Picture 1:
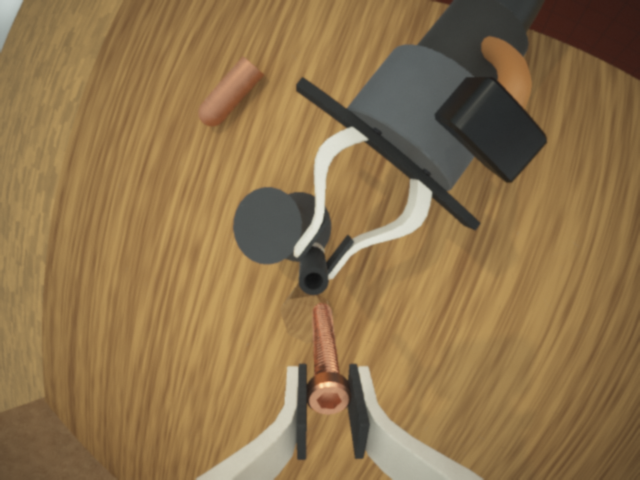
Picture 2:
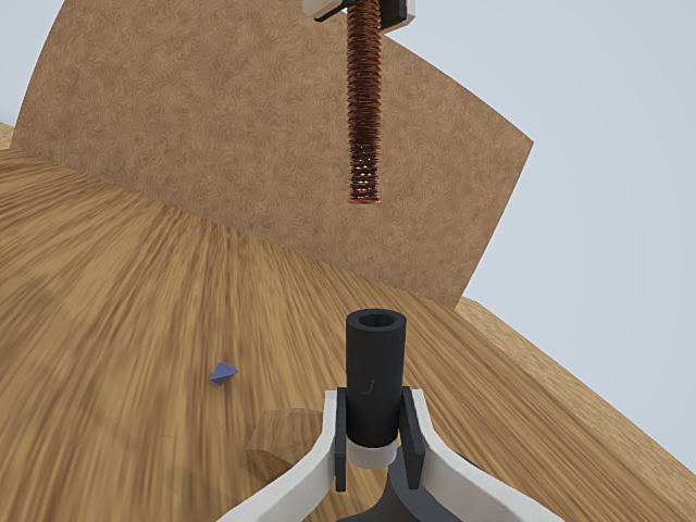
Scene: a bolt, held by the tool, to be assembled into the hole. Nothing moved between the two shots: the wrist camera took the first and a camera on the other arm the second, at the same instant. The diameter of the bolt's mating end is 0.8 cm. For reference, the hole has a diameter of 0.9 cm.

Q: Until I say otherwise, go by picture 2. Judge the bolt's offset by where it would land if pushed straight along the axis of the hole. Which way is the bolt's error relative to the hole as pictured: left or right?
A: Left
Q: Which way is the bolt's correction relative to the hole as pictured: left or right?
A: Right
